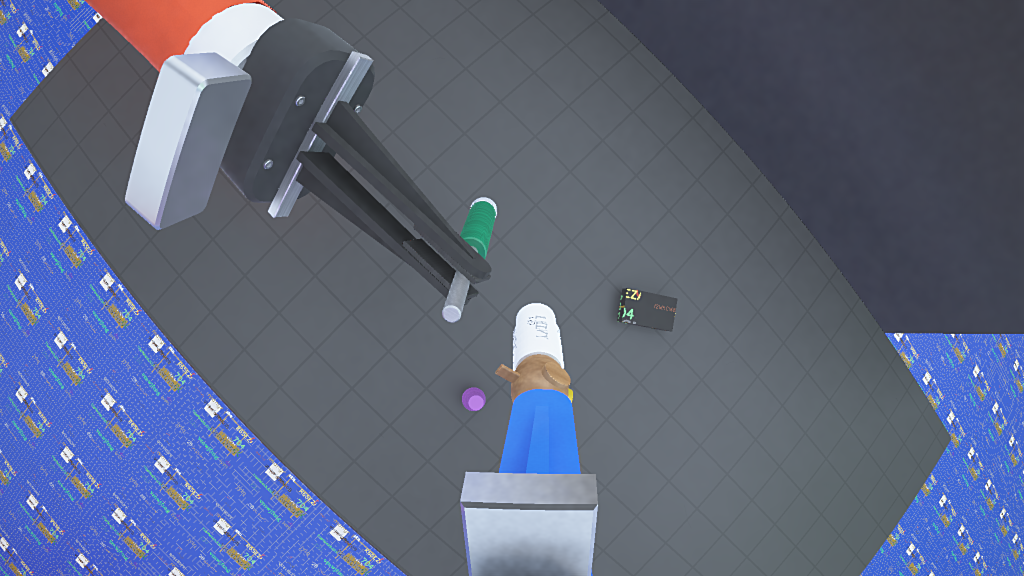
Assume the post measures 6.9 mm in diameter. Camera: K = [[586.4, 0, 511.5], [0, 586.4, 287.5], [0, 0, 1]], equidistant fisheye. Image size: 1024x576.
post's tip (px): [451, 314]
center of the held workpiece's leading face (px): [535, 319]
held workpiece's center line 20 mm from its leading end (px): [537, 353]
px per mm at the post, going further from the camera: 2.5
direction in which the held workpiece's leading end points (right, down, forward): [0.01, -0.46, 0.89]
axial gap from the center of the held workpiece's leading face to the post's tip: 10.7 mm
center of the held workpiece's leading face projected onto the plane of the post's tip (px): [536, 305]
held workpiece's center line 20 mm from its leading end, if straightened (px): [534, 350]

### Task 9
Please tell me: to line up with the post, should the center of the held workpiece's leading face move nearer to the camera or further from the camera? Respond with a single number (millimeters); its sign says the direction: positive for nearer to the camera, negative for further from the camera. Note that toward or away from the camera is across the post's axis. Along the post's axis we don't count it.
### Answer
-9.3

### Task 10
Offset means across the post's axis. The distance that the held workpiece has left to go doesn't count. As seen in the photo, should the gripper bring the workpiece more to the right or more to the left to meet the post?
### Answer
It should bring it more to the left.

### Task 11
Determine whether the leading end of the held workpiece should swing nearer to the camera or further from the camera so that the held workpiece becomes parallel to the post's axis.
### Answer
further

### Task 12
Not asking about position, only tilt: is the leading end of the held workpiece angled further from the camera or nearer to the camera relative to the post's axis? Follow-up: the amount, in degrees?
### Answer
2° nearer

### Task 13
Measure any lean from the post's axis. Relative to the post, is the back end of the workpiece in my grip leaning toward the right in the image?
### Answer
Yes
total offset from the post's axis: 30.4 mm
